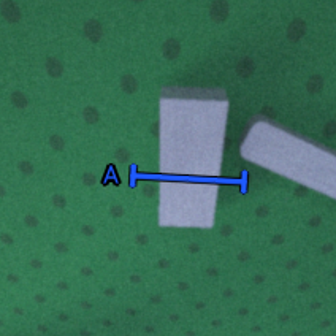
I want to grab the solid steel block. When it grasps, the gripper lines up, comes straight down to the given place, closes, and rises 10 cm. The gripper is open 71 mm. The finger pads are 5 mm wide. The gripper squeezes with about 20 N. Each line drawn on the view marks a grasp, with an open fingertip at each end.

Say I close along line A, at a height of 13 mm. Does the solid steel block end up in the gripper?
Yes
